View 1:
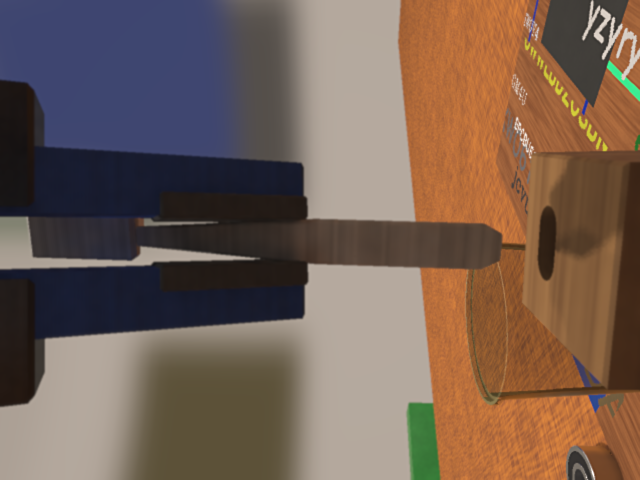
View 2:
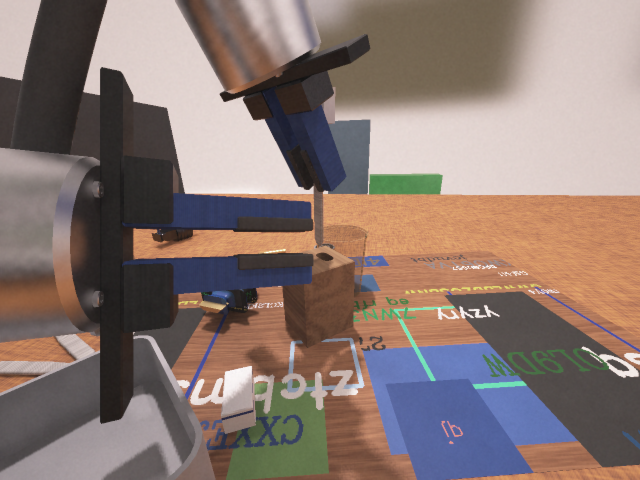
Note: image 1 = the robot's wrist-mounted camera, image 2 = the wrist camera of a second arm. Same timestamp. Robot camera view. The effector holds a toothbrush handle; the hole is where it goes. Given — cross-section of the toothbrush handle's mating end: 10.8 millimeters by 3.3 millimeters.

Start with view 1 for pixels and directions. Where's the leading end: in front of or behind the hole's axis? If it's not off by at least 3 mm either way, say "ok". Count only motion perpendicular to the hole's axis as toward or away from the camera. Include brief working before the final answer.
View 1: leading end at (500, 247), hole at (546, 243)
View 2: leading end at (319, 244), hole at (324, 256)
Let g be the gap along the axis, d the offset away from view 1's camera, and s the offset downward in view 1
s ≈ 0.8 mm
In view 1 it looks 9.6 mm out along the axis: 0.94 g + 0.35 d = 9.6
In view 2 it looks -4.2 mm across the axis (right is positive): 0.7 d - 0.71 s = -4.2
Solving: g = 12.1 mm, d = -5.2 mm
So: In front
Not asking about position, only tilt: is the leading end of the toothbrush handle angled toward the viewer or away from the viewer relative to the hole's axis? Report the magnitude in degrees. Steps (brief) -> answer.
Leading end at (500, 247)
50 mm back along its center line: (280, 240)
If it were straight, that would be at (281, 248)
The difference has a component of 0.7 px toward the viewer
At about 0.67 px/mm, that's 0.7 / 0.67 = 1.0 mm
Its tail end leans asin(1.0 / 50) = 1° that way, so its leading end points away from the viewer
So: Away, 1°
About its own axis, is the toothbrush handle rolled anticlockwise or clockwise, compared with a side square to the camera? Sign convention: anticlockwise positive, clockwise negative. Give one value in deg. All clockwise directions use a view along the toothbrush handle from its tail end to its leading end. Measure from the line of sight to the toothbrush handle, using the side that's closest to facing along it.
-14
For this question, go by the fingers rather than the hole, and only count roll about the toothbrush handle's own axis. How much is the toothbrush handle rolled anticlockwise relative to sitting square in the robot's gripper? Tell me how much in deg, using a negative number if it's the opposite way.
-14
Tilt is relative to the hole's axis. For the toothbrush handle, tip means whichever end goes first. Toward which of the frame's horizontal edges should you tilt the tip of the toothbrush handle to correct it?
Toward the top edge
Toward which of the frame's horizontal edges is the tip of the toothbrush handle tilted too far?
Toward the bottom edge
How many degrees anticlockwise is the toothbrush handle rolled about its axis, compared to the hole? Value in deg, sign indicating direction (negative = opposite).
-2
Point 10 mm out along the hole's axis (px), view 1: (503, 243)
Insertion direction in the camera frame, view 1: [1.00, -0.01, -0.08]
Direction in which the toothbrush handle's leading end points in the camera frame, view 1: [1.00, 0.03, -0.06]
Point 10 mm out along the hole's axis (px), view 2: (324, 245)
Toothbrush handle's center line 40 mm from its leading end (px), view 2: (318, 194)
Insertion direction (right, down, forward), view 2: [0.02, 0.94, 0.35]
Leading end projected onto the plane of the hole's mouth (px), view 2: (319, 258)
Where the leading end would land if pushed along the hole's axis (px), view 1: (555, 246)
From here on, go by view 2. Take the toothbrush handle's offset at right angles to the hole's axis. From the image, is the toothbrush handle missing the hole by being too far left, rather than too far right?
Yes
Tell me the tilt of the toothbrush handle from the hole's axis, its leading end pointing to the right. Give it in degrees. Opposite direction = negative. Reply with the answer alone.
-1
